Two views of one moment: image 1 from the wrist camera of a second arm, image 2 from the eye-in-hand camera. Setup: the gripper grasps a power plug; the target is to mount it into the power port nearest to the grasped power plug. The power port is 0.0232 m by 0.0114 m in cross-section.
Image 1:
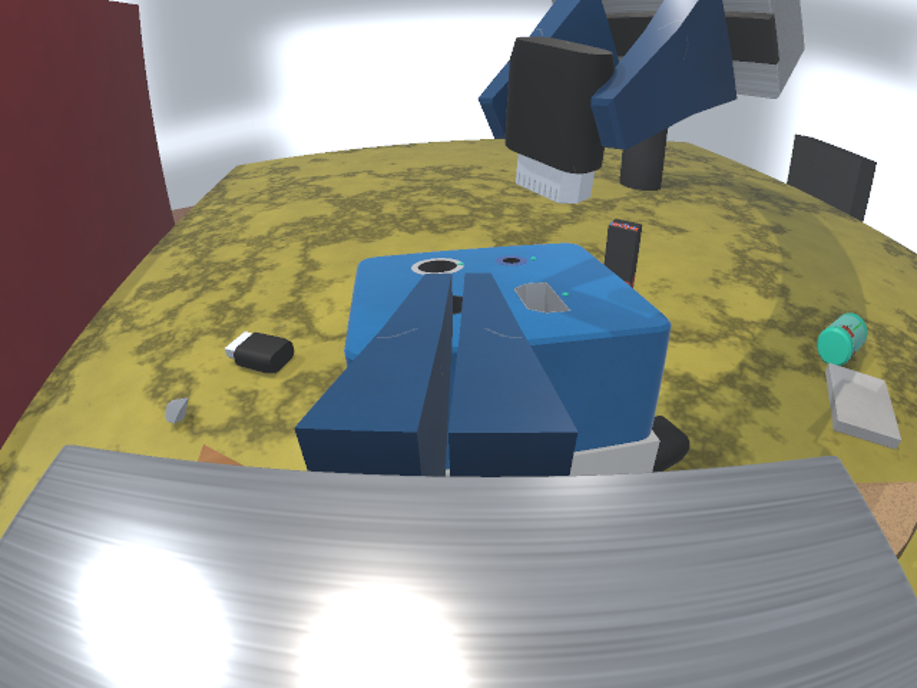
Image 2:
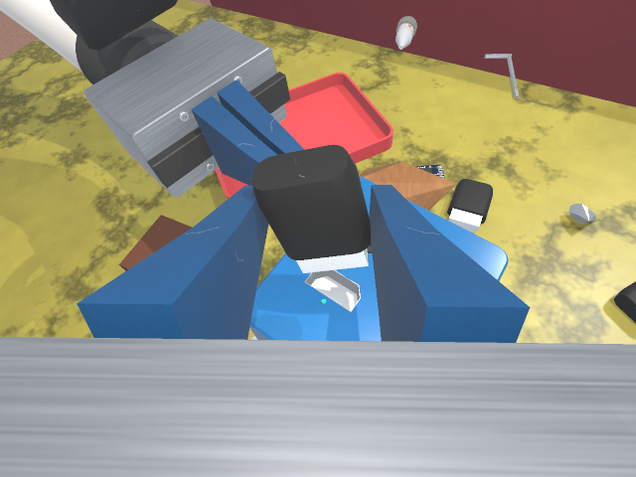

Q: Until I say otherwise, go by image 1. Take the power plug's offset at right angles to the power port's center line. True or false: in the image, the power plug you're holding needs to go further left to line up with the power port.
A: True
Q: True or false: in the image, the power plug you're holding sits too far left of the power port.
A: False
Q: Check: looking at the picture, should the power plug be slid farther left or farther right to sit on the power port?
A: Farther left
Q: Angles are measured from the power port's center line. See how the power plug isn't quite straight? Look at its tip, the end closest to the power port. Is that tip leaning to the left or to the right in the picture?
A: Left
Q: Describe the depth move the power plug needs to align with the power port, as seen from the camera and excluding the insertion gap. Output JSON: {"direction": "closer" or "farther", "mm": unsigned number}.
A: {"direction": "closer", "mm": 2.1}
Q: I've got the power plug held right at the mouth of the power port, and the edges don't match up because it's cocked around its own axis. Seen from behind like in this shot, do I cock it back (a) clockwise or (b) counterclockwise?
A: a
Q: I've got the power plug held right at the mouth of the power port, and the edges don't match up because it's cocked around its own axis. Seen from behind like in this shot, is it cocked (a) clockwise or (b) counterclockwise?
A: b
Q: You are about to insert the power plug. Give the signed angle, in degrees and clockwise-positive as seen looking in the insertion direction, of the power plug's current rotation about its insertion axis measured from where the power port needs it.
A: -34°
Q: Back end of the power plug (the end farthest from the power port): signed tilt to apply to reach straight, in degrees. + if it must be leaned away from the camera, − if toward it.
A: 15°
